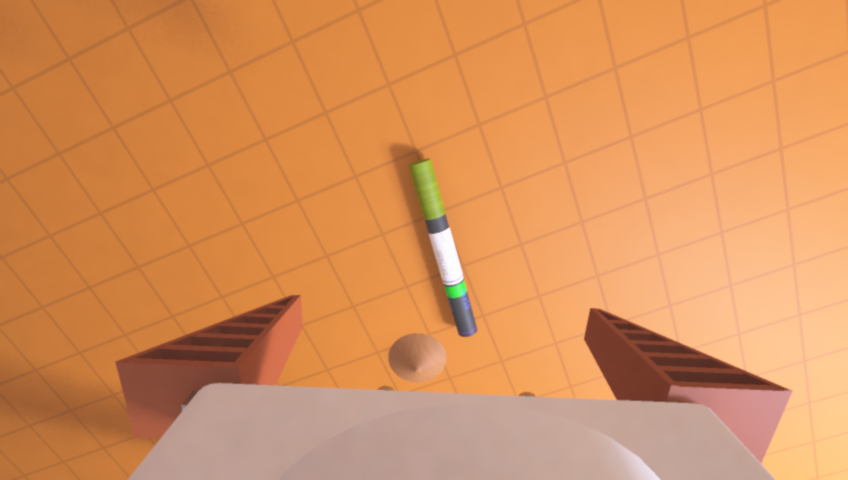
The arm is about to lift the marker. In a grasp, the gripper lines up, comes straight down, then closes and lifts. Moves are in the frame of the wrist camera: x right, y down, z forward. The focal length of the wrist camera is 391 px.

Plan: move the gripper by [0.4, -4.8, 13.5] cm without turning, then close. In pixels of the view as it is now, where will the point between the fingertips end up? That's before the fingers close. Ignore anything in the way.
[440, 214]

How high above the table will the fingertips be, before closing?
0.7 cm

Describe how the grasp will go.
It's held firmly, and lifts cleanly.
